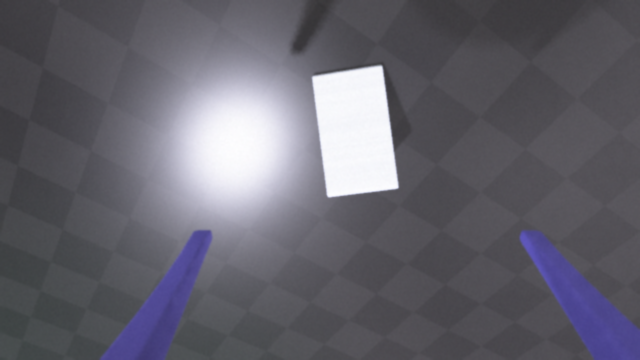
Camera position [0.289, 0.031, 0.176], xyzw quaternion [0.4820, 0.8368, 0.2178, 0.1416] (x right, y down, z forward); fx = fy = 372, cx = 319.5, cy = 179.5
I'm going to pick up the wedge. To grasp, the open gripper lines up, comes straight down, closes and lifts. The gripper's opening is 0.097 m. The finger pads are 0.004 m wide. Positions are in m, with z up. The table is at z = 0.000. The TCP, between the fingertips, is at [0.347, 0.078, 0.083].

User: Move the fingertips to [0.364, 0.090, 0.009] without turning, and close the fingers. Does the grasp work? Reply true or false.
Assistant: false

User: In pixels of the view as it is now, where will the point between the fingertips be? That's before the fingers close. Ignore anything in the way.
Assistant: [355, 175]
